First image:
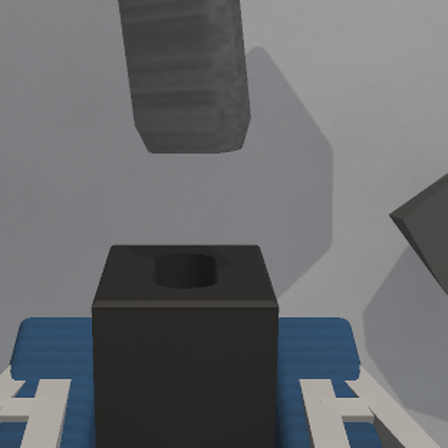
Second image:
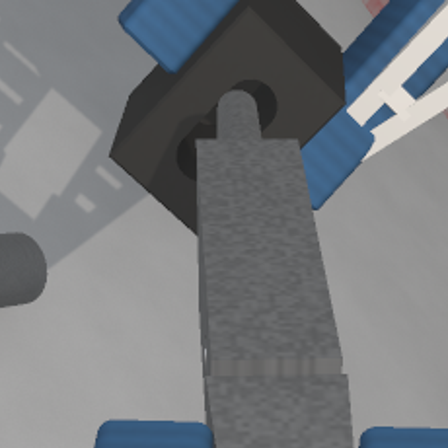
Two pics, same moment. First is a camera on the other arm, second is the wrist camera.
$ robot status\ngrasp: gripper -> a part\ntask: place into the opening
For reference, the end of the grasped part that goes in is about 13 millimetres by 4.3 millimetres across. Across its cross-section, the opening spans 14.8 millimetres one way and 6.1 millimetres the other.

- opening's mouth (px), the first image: (185, 269)
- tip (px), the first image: (194, 150)
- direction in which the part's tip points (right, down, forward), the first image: [0.12, 0.93, 0.35]
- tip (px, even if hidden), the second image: (236, 139)
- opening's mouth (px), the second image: (226, 131)
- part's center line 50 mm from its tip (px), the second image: (265, 377)
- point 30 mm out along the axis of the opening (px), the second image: (212, 225)
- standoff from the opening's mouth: 11.5 mm
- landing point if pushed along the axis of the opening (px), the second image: (239, 107)
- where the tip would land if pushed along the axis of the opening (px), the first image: (193, 277)
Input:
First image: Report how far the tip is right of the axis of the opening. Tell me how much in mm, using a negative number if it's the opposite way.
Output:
+0.8
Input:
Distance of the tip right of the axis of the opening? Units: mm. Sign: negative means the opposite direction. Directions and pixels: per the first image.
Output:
+0.8
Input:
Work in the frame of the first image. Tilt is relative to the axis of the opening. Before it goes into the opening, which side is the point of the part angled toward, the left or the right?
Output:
It's angled toward the right.
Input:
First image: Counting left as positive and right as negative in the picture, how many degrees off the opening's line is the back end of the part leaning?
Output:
7°
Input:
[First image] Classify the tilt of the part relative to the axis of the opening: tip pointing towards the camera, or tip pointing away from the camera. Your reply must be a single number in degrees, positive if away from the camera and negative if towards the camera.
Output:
0
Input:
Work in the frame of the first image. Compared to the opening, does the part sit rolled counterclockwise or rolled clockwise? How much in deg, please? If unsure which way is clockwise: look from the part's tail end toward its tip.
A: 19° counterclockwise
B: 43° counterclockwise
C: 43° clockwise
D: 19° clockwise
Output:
B
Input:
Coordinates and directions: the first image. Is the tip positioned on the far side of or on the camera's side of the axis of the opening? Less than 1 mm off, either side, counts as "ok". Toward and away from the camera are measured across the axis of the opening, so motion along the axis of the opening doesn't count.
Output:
camera's side
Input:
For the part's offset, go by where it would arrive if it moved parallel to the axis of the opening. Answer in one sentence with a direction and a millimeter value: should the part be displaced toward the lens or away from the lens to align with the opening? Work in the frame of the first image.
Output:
It should be displaced 3.2 mm away from the lens.
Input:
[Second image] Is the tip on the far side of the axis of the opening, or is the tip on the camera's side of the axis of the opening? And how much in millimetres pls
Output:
camera's side, 3.1 mm
